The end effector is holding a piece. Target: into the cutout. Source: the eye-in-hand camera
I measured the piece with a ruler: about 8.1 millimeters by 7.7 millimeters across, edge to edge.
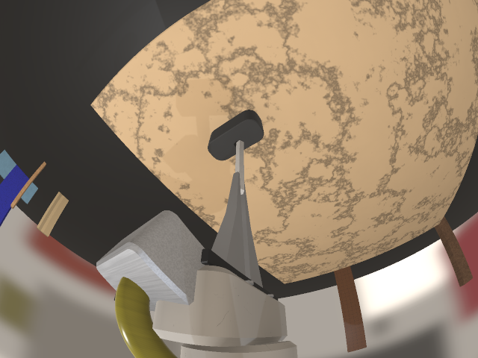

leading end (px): (240, 143)
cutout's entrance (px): (237, 144)
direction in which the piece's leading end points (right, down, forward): [0.01, -0.68, 0.73]
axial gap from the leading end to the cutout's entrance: 4.7 mm
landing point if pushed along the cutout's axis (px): (240, 141)
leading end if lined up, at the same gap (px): (237, 146)

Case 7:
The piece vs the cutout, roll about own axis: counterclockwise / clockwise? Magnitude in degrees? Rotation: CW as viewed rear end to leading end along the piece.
Can't tell exactly from this view: somewhere between 23.0° clockwise and 16.0° counterclockwise. A closer look or another angle would help.

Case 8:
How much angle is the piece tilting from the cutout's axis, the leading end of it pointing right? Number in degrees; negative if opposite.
-0.1

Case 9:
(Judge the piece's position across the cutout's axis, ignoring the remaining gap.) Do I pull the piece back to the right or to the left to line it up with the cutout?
left

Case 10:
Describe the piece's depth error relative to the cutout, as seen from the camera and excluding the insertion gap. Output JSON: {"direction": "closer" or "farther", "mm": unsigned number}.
{"direction": "closer", "mm": 4.7}

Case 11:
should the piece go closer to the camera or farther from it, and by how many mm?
farther from the camera, 4.7 mm
